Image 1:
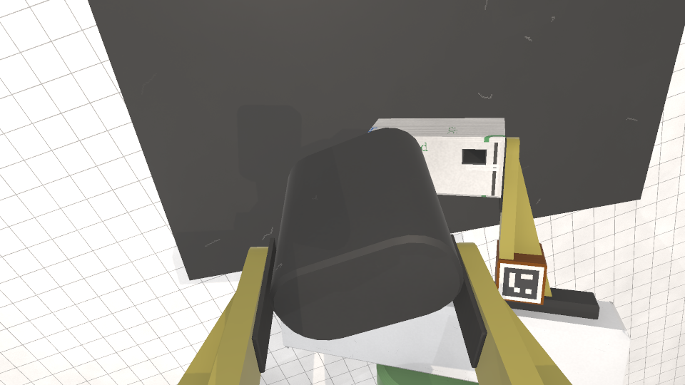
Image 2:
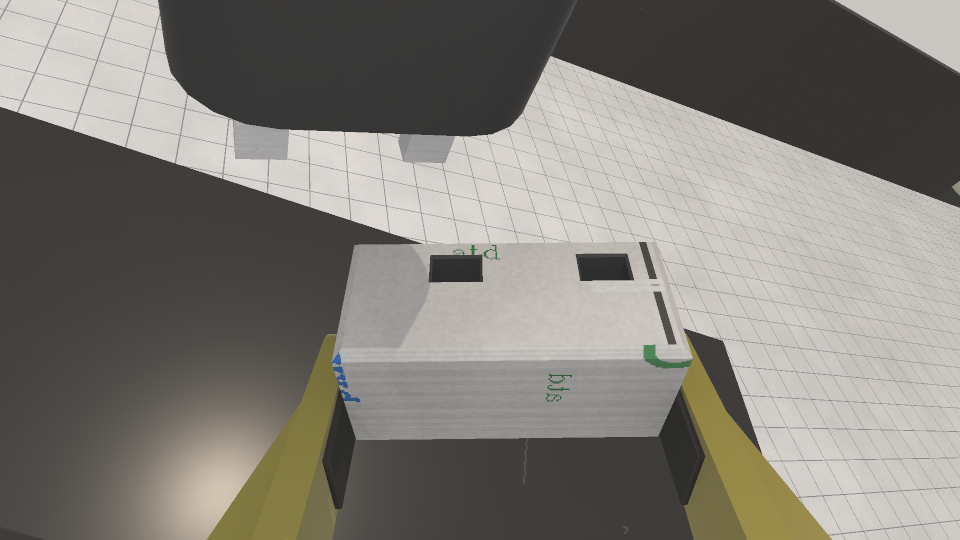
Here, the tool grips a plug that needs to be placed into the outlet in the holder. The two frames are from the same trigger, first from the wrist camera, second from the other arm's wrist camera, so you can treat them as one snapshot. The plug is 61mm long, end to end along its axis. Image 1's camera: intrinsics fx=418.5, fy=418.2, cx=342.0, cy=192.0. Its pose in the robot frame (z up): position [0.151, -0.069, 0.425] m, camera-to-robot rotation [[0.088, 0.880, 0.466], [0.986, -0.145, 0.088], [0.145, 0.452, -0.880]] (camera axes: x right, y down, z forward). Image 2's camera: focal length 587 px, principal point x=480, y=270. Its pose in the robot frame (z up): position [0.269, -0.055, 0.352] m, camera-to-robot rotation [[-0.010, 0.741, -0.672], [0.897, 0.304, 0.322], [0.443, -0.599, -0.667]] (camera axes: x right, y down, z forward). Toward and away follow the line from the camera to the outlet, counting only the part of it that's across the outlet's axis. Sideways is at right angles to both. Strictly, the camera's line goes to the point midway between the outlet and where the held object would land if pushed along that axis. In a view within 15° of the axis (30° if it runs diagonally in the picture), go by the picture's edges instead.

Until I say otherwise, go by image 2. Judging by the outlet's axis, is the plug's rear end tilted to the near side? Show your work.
If it were straight, the plug would be seen about 56° from end-on
It's seen about 44° from end-on
Its rear end leans 56 - 44 = 12° to the near side, so its tip points to the far side
So: Yes
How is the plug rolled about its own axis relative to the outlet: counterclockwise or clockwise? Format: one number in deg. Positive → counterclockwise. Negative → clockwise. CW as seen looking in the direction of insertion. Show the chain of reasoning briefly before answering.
Across its tip, its midline runs from x=234, y=149 to x=441, y=154
Matched to the outlet, that would run from x=237, y=127 to x=443, y=175
So it's rolled about 16° counterclockwise
So: +16
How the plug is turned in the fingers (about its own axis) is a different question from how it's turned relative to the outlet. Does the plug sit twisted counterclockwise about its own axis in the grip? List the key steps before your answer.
Across its tip, its midline runs from x=234, y=149 to x=441, y=154
Square in the fingers, that would run from x=240, y=119 to x=442, y=183
So it's rolled about 22° counterclockwise
So: Yes
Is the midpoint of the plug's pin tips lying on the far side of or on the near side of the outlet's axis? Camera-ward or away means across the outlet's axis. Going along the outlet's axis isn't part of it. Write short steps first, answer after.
Image 2: tip at x=344, y=152, outlet at x=530, y=267
Image 1: tip at x=354, y=148, outlet at x=440, y=156
Let g be the gap along the axis, d the offset away from image 2's camera, and s the offset to the right in image 2
s ≈ -25.4 mm
In image 2 it looks 13.7 mm out along the axis: 0.7 g + 0.7 d + 0.15 s = 13.7
In image 1 it looks 5.2 mm out along the axis: 0.39 g - 0.87 d - 0.31 s = 5.2
Solving: g = 15.1 mm, d = 9.9 mm
So: Far side
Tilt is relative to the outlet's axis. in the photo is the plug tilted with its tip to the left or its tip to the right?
left
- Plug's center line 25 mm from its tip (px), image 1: x=357, y=193
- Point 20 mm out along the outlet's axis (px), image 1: x=433, y=180
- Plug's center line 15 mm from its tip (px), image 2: x=360, y=65
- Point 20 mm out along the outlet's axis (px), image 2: x=539, y=155
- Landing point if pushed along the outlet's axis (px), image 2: x=361, y=232
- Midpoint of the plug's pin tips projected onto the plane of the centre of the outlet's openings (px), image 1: x=366, y=133
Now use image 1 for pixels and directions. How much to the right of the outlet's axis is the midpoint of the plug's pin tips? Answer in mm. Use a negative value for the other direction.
-26.7
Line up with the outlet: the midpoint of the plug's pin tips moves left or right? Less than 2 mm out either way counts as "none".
Right
